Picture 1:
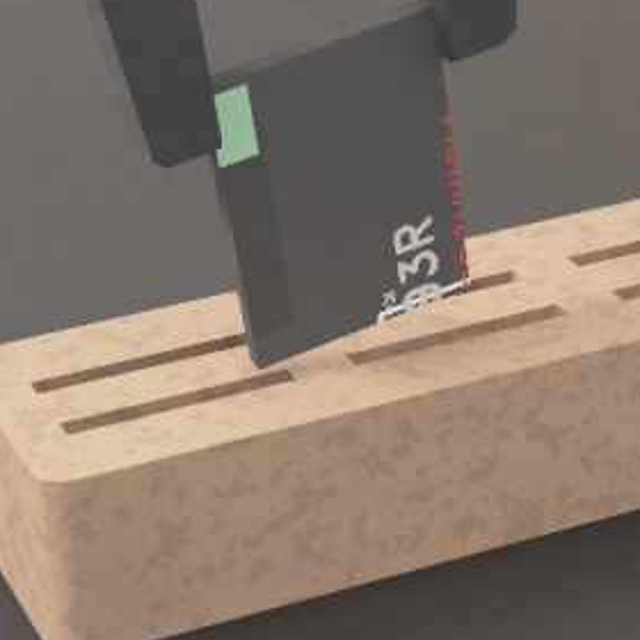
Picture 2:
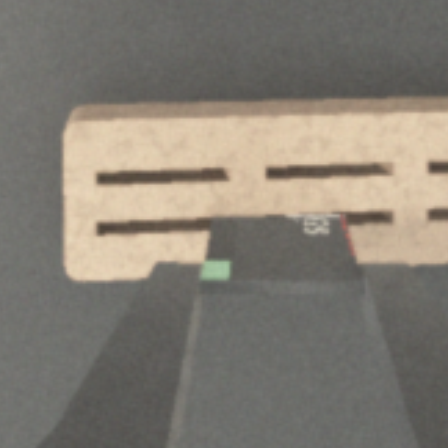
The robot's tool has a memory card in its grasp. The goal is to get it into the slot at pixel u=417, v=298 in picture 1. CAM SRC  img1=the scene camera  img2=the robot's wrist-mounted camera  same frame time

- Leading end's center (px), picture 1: [361, 324]
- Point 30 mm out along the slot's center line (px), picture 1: [418, 29]
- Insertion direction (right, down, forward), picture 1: [0.06, 0.86, 0.51]
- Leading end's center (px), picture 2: [278, 220]
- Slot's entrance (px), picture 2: [330, 171]
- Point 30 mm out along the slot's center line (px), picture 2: [375, 212]
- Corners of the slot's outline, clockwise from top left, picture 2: [265, 166], [394, 162], [394, 175], [265, 180]
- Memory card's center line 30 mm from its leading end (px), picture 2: [281, 283]
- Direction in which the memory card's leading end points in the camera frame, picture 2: [0.01, -0.11, 0.99]
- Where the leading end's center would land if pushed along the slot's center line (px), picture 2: [275, 216]
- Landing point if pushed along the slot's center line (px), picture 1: [361, 352]
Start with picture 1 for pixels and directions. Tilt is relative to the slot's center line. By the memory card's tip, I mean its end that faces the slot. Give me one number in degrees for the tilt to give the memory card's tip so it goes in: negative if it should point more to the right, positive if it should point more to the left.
+7°
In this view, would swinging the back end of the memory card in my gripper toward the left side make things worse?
Yes
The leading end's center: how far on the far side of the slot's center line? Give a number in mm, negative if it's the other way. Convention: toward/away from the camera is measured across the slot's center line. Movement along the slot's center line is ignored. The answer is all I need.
-11.9
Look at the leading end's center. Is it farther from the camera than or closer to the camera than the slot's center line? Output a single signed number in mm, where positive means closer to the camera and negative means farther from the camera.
11.9
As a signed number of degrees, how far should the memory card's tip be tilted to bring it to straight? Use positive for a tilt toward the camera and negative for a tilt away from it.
+6°
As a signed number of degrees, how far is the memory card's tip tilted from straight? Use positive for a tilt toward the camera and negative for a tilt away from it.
-6°
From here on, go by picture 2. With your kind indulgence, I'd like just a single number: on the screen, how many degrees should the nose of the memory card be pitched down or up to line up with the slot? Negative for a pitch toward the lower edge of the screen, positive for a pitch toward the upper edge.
-2°
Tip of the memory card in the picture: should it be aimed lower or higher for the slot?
lower
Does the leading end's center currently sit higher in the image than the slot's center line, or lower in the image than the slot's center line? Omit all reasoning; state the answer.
Lower
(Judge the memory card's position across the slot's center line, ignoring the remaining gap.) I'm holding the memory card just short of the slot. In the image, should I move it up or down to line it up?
up
